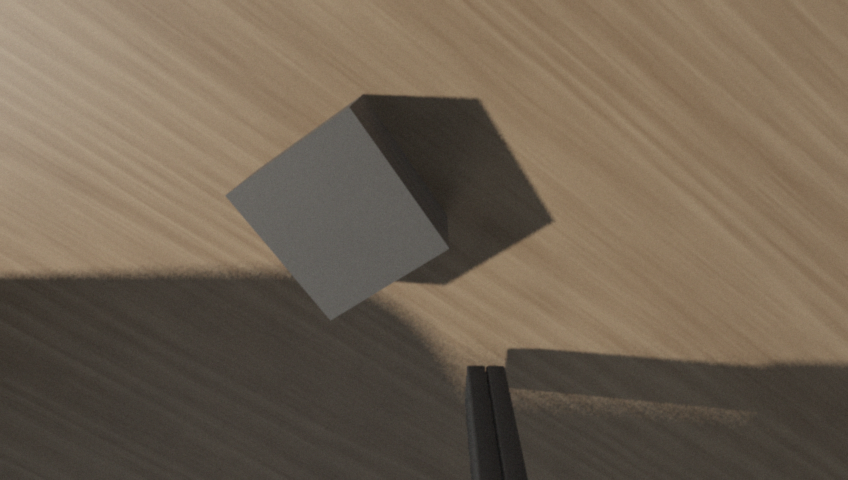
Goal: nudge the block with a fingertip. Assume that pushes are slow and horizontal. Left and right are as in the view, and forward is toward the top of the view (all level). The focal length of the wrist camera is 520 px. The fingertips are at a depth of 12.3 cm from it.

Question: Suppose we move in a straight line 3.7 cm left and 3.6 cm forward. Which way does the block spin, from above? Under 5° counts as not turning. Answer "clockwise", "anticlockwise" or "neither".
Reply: clockwise
